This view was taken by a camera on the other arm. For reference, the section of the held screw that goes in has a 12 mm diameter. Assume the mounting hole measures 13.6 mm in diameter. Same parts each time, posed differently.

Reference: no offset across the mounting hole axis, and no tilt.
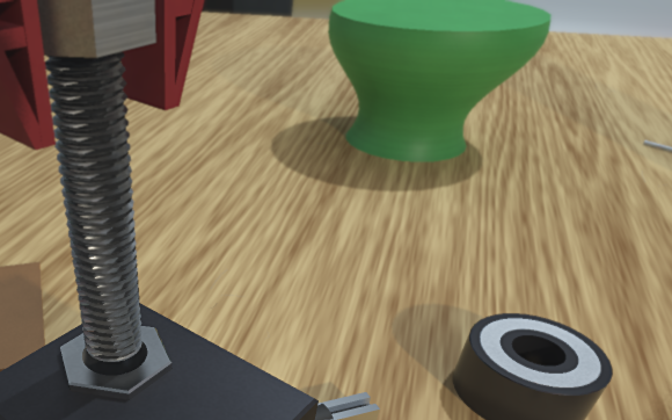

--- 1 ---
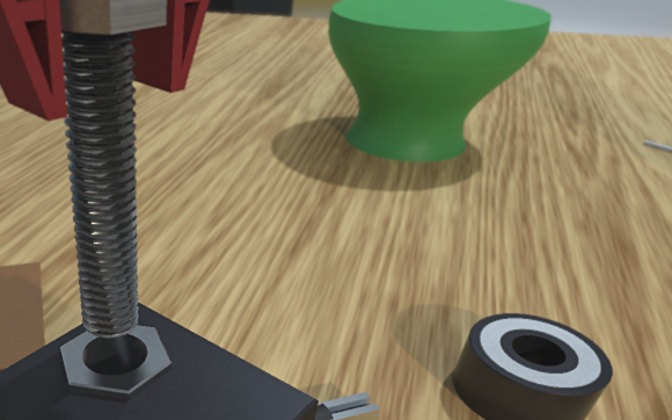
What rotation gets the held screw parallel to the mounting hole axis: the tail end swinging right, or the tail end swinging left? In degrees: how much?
3° left
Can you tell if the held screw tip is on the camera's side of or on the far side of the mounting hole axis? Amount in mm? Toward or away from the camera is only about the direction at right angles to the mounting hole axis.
6 mm to the far side
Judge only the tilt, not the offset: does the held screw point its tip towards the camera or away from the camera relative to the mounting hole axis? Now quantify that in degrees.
0°
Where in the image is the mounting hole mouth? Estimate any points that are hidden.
(114,353)

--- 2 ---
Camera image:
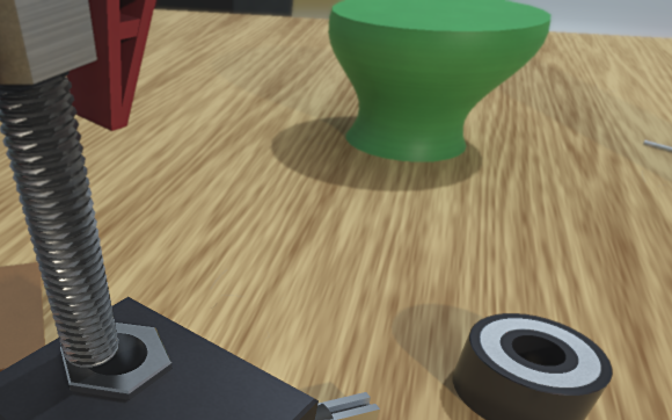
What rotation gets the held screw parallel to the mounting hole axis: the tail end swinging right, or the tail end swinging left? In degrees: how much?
4° right
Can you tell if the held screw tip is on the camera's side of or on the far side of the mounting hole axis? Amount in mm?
2 mm to the far side
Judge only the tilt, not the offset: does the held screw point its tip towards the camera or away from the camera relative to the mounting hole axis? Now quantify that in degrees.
3° away
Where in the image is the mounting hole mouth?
(114,353)

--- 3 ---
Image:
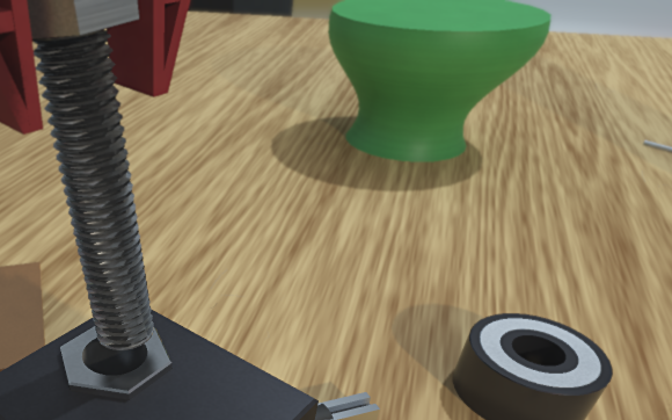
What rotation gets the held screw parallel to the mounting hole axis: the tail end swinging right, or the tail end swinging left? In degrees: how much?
5° right
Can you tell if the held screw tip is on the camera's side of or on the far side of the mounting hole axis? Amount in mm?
1 mm to the far side
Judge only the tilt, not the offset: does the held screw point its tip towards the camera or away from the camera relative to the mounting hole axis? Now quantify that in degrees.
3° towards
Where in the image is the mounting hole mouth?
(114,353)

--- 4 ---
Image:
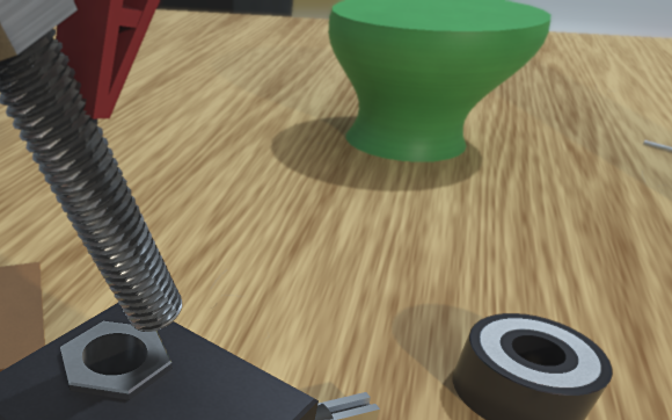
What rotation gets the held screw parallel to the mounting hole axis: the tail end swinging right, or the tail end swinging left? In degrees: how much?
20° right
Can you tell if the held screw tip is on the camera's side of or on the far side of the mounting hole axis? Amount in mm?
3 mm to the far side
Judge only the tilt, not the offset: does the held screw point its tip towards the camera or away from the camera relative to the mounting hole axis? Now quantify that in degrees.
6° away
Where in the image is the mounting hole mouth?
(114,353)

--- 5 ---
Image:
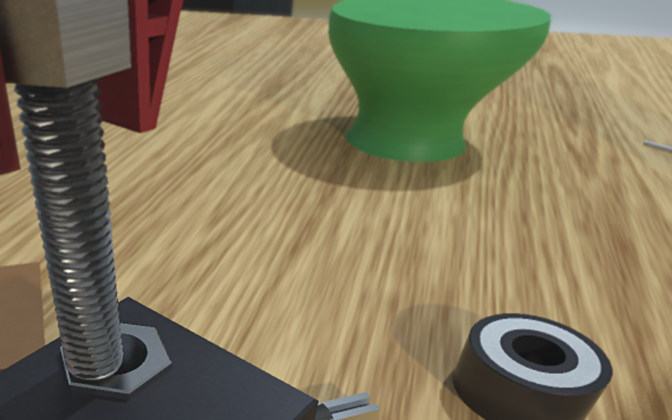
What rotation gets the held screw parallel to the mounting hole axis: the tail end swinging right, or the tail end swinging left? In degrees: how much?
0°
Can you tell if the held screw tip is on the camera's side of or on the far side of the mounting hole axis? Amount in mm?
3 mm to the camera's side
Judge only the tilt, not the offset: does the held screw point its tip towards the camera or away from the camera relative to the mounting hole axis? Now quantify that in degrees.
3° away
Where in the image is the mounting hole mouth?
(114,353)

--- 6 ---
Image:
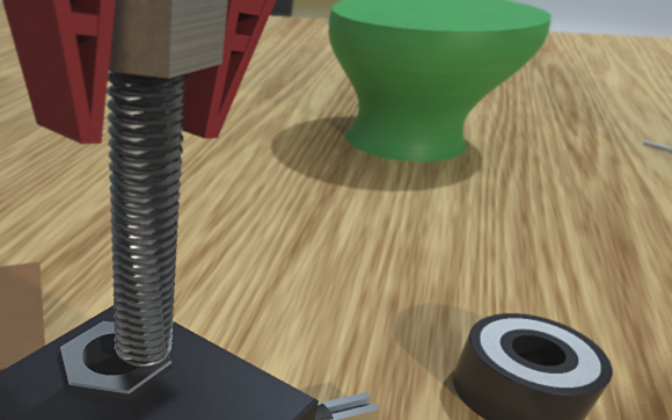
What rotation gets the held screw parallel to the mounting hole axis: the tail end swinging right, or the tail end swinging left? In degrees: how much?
3° left
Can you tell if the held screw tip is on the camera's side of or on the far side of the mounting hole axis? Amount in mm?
0 mm
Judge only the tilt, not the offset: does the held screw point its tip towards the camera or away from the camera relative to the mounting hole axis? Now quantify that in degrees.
2° away
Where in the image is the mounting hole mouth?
(114,353)

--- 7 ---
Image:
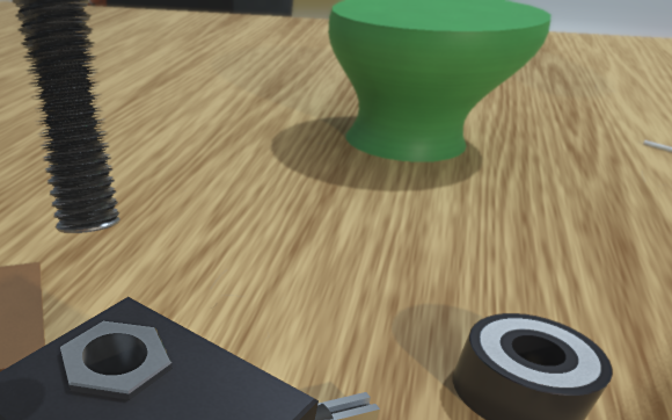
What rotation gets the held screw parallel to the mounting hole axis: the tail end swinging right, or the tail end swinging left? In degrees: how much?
3° right
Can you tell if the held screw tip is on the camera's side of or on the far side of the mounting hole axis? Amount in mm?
4 mm to the far side
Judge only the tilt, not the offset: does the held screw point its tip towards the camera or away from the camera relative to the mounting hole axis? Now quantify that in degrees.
16° towards
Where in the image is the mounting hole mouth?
(114,353)
